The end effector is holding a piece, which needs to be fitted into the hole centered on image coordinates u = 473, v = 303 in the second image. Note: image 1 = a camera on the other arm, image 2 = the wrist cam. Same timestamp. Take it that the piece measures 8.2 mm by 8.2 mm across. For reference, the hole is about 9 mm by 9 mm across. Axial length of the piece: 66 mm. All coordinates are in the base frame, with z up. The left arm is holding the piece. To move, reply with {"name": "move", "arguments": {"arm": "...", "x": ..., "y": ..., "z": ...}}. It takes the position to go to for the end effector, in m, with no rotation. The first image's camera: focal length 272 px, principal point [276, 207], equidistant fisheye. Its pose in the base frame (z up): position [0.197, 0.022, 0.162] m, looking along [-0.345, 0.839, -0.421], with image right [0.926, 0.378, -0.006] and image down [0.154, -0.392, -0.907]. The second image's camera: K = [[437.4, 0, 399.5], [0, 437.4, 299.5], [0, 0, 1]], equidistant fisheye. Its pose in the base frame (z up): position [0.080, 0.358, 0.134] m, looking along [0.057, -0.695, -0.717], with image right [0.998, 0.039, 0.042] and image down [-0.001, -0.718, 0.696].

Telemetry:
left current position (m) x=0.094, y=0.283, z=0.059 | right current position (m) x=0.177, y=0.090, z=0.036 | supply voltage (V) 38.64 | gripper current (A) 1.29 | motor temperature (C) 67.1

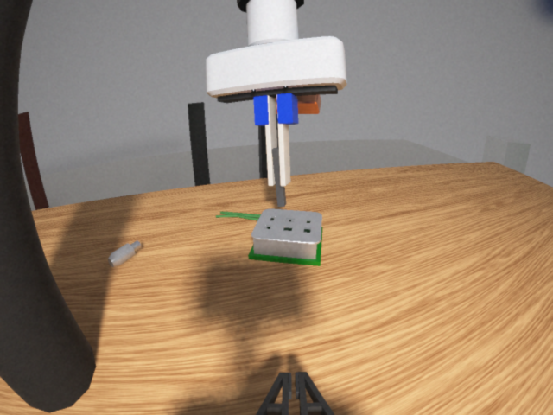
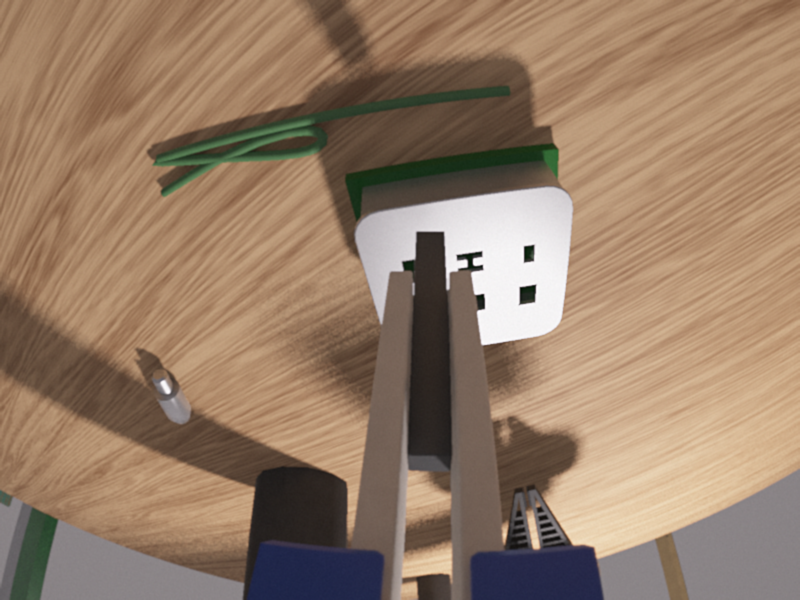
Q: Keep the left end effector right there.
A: {"name": "move", "arguments": {"arm": "left", "x": 0.094, "y": 0.283, "z": 0.059}}

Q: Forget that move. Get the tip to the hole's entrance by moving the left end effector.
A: {"name": "move", "arguments": {"arm": "left", "x": 0.113, "y": 0.250, "z": 0.050}}
